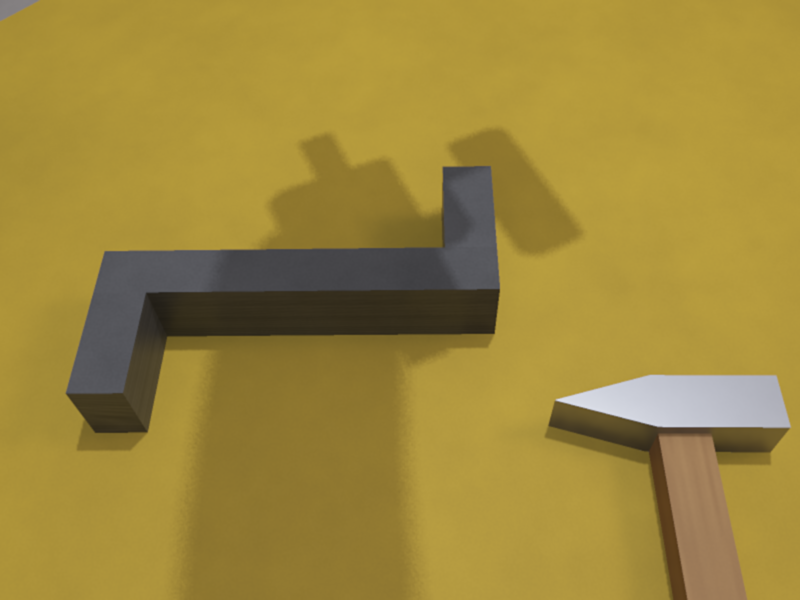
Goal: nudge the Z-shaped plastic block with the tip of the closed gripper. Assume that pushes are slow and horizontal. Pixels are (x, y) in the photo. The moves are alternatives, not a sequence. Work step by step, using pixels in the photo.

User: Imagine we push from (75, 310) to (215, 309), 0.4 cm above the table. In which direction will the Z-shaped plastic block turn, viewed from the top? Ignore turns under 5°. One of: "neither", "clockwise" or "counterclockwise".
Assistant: Center of mass: (302, 293)
The line of the push goes through the center of mass.
That leaves almost no lever to turn it.
Answer: neither

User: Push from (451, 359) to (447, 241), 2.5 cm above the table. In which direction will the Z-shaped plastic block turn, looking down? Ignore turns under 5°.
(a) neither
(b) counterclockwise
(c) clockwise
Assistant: Center of mass: (302, 293)
Looking along the push, its line passes 5.9 cm right of the center of mass.
Pushing on the right turns it counterclockwise.
Answer: b
